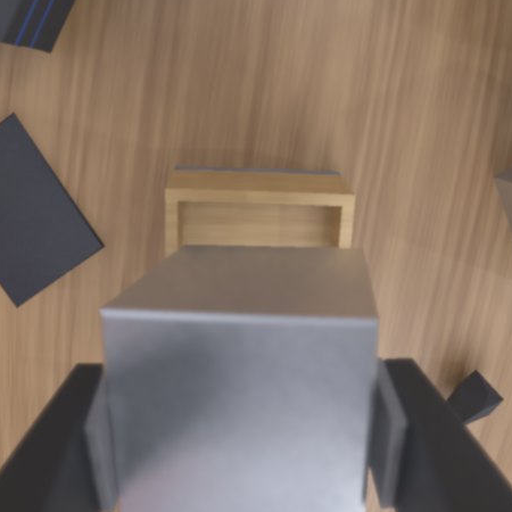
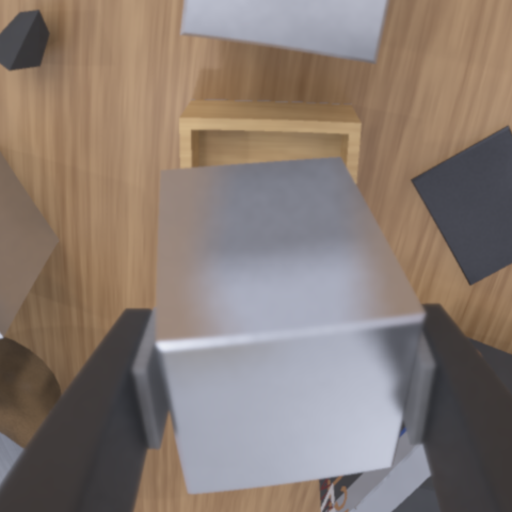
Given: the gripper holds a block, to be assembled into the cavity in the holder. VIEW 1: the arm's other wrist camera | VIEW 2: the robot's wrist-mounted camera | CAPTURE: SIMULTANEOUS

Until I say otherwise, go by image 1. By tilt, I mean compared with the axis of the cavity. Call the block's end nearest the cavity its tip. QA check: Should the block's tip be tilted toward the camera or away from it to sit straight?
The tip should be tilted 9° toward the camera.
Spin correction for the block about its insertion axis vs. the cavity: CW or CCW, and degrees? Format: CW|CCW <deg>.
CW 3
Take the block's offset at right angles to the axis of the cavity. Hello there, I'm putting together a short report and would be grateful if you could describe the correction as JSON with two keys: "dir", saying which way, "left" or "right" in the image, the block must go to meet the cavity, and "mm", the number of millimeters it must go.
{"dir": "left", "mm": 2}
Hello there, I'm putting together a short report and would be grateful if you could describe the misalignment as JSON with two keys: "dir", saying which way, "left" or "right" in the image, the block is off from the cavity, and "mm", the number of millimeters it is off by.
{"dir": "right", "mm": 2}
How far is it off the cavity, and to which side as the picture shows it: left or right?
2 mm to the right
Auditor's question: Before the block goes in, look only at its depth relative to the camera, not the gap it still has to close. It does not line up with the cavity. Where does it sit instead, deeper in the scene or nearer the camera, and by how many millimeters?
Deeper in the scene, 2 mm
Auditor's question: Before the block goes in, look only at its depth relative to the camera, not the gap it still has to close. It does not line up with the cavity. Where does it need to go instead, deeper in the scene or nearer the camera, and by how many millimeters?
Nearer the camera, 2 mm
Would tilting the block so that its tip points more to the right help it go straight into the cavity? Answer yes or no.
no
